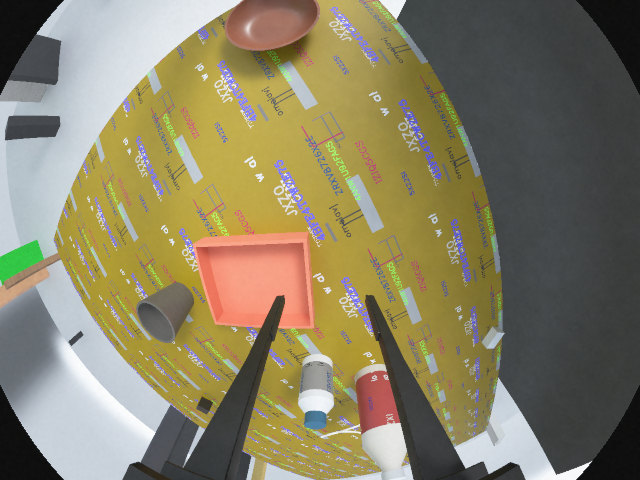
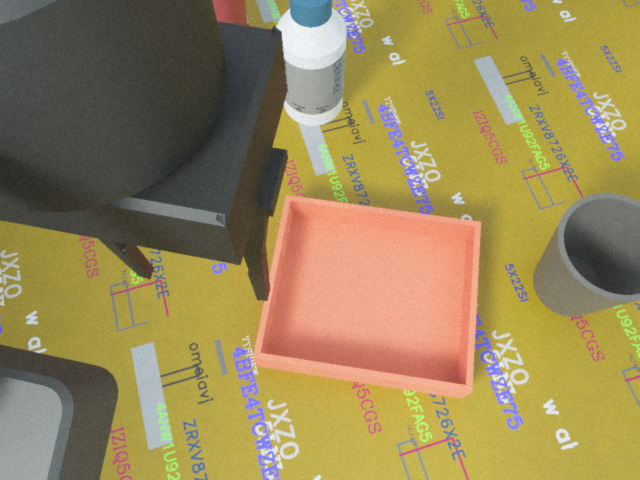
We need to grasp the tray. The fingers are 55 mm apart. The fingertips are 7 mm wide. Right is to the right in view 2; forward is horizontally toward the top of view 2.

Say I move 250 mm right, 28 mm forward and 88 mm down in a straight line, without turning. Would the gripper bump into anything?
Yes
